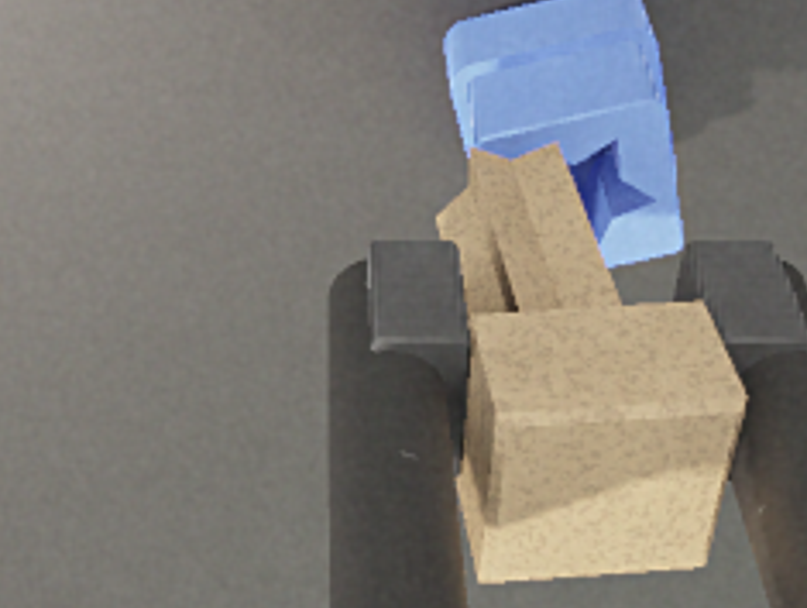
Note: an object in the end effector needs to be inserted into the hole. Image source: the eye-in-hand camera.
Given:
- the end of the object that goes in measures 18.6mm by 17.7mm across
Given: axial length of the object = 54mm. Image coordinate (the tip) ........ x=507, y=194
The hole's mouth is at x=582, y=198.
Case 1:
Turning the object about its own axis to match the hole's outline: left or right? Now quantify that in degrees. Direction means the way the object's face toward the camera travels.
Left, 15.4 degrees
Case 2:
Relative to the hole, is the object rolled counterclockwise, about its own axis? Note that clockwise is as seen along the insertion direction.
No
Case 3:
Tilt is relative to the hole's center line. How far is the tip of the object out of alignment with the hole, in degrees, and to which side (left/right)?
4.7 degrees, left
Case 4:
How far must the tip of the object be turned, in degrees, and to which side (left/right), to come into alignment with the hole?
4.7 degrees, right
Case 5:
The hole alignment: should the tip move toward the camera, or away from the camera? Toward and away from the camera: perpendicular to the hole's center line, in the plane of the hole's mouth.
Away
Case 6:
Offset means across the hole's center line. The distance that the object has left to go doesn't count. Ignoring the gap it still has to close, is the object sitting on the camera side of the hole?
Yes
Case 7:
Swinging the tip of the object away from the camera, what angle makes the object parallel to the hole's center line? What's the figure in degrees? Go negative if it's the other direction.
2.3
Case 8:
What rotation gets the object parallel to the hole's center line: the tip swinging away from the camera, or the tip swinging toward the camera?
Away
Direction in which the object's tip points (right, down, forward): [-0.09, -0.63, 0.77]
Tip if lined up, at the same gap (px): x=584, y=207
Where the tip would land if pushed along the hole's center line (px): x=505, y=185
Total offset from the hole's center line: 10.5 mm
